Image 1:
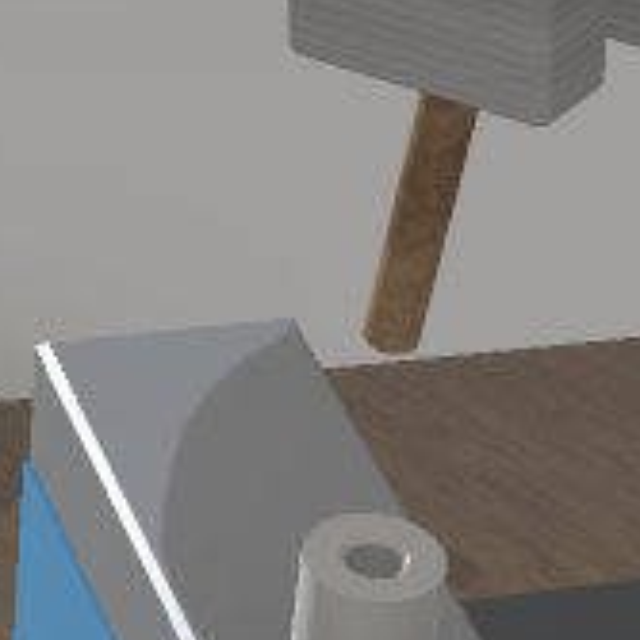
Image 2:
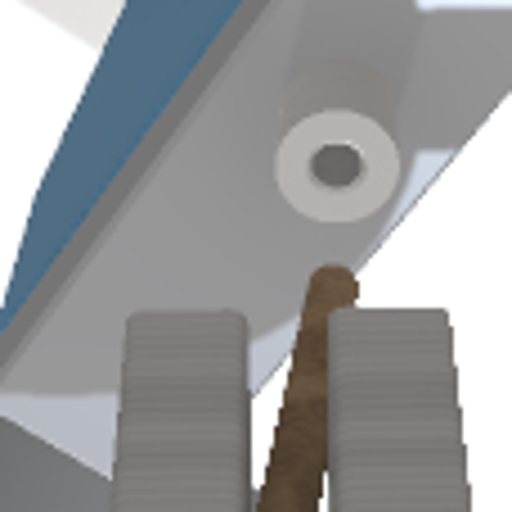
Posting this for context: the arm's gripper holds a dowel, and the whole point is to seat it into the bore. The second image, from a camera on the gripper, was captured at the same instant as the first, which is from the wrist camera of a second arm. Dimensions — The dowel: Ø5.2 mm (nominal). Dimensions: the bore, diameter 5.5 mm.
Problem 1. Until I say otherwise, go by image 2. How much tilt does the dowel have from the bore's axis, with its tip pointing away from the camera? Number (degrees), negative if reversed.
4

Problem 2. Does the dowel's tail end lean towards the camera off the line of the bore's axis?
yes

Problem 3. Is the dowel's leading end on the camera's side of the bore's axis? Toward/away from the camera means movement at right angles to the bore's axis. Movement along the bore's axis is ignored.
no

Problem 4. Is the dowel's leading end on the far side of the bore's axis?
yes

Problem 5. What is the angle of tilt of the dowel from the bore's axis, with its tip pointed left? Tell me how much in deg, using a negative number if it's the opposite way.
-5

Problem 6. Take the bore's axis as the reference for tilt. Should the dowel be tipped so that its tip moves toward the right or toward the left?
Its tip should move toward the left.
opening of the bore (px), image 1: x=374, y=556
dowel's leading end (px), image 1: x=389, y=342
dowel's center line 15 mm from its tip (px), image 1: x=425, y=199
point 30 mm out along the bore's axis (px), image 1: x=411, y=288
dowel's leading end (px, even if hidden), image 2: x=334, y=285
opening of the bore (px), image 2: x=337, y=167
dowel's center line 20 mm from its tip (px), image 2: x=314, y=380
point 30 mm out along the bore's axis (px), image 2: x=334, y=304
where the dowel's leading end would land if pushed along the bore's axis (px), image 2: x=336, y=180
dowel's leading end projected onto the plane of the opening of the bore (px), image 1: x=361, y=549
